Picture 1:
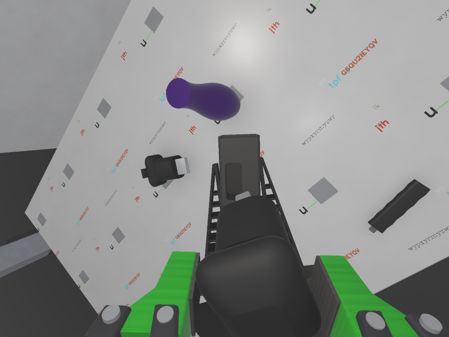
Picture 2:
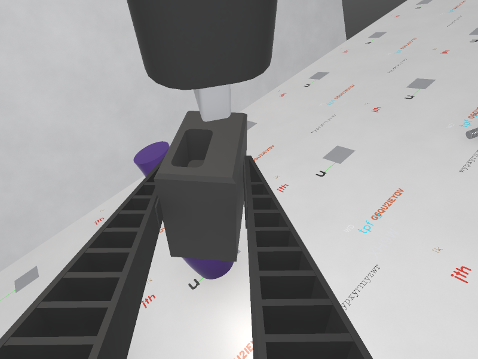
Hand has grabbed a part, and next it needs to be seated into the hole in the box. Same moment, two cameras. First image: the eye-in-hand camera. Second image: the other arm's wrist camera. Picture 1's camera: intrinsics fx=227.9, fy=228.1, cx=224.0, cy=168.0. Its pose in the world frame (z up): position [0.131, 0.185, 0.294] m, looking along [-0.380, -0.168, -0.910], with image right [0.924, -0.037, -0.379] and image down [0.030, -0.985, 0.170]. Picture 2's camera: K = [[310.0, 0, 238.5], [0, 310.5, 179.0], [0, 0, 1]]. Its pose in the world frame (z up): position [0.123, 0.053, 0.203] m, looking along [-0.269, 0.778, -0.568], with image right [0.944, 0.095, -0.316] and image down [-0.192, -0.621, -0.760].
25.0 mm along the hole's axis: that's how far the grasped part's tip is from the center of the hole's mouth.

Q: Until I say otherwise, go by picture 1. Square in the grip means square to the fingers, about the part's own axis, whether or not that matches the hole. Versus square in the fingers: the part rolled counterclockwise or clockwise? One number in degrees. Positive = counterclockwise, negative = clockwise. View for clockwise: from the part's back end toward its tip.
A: 24
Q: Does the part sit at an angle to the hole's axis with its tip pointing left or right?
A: left
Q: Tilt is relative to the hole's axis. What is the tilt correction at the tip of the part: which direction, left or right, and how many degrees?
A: Right, 3°
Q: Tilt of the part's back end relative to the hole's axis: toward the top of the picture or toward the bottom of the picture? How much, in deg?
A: down, 15°
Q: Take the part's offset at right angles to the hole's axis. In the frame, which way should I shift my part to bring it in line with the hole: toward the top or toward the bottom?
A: top
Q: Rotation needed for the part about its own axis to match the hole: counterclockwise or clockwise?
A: clockwise
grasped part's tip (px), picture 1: (249, 208)
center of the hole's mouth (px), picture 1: (233, 181)
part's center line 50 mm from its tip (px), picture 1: (259, 283)
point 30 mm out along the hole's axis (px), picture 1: (232, 193)
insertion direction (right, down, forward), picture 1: [0.07, -0.17, 0.98]
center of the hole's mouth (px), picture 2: (193, 146)
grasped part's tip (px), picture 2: (208, 95)
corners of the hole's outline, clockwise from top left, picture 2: (186, 128), (214, 129), (202, 167), (169, 166)
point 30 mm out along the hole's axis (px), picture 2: (184, 66)
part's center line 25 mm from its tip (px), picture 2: (201, 8)
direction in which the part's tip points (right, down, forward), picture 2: [-0.01, 0.60, 0.80]
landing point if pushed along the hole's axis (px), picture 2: (213, 163)
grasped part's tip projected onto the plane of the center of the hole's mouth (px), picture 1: (247, 195)
